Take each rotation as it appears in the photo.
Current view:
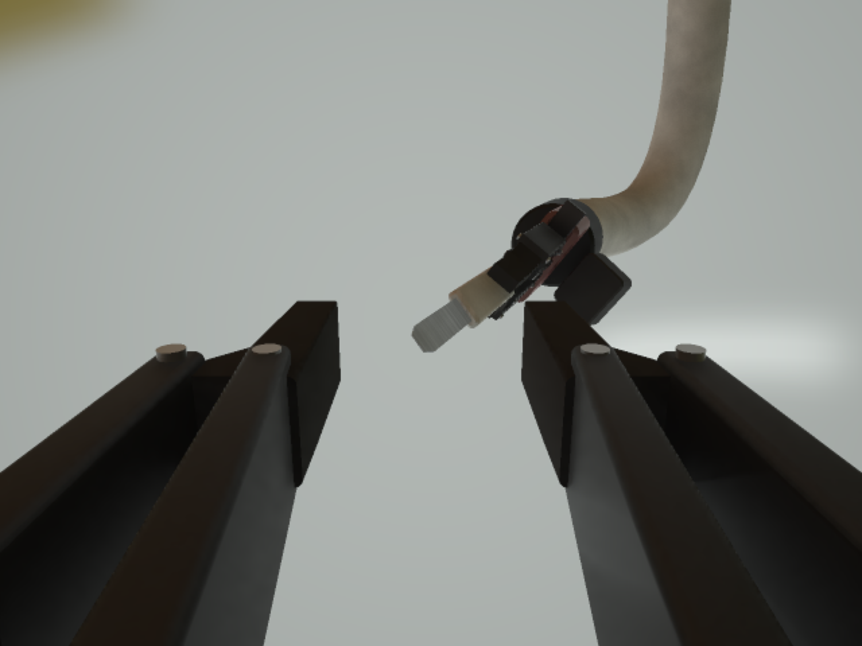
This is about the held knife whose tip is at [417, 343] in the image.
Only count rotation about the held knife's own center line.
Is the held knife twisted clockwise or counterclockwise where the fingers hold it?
clockwise
